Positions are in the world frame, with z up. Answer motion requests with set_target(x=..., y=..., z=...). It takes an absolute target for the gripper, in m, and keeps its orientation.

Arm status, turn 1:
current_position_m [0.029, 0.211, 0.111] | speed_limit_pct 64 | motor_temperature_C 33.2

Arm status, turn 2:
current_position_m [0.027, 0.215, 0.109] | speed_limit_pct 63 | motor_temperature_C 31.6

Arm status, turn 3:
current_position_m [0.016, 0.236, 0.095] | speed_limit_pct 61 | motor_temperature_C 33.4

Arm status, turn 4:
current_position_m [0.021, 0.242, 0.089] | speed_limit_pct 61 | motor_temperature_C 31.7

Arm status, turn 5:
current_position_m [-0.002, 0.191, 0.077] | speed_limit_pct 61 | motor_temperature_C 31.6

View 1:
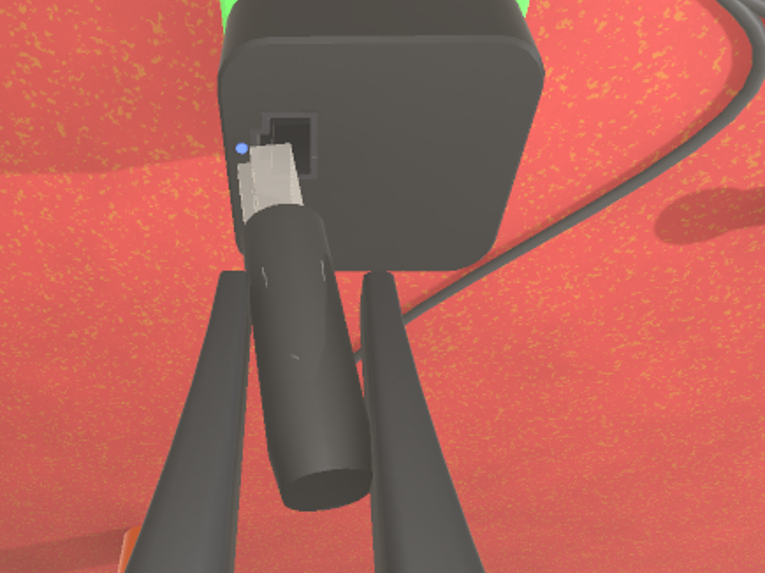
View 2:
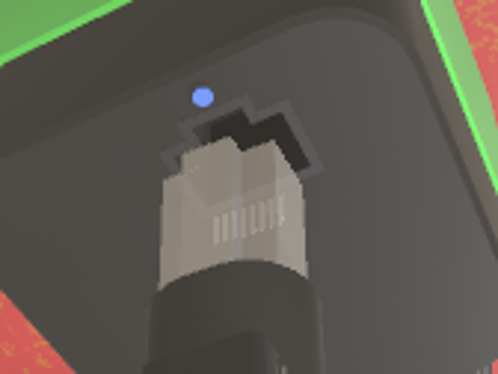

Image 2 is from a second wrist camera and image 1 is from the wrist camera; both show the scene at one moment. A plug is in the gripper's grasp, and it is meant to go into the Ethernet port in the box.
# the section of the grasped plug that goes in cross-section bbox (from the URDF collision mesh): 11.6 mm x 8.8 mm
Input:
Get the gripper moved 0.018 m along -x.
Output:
set_target(x=-0.020, y=0.191, z=0.077)

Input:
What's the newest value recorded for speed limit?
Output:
61%

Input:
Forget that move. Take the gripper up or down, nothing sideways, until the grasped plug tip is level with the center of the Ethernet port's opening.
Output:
set_target(x=-0.002, y=0.191, z=0.070)

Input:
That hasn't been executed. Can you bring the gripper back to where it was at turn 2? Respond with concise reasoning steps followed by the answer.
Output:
Now at [-0.002, 0.191, 0.077]
Move by [0.029, 0.024, 0.032]
x: -0.002 + 0.029 = 0.027
y: 0.191 + 0.024 = 0.215
z: 0.077 + 0.032 = 0.109
Answer: set_target(x=0.027, y=0.215, z=0.109)
